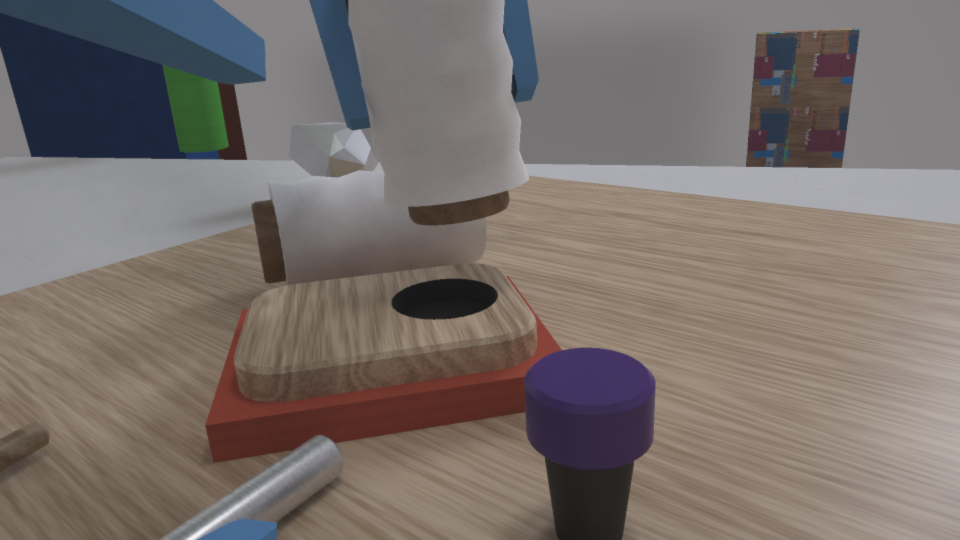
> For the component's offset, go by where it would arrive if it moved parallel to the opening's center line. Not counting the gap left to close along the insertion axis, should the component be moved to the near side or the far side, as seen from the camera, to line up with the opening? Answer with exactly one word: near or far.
near
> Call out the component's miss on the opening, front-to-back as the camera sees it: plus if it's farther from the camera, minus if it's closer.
+13.9 mm
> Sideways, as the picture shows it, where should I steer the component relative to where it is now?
Further left
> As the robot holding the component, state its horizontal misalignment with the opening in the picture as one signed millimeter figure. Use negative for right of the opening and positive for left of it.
-5.9 mm
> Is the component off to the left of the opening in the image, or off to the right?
It's off to the right.
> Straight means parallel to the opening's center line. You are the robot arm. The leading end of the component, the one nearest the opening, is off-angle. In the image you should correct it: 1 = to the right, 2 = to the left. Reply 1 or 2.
2
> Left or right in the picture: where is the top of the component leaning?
Left
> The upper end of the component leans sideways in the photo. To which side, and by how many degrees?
Left, 5.5°
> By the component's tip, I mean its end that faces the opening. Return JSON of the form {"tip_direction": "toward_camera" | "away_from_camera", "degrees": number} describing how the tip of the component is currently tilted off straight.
{"tip_direction": "toward_camera", "degrees": 3.7}
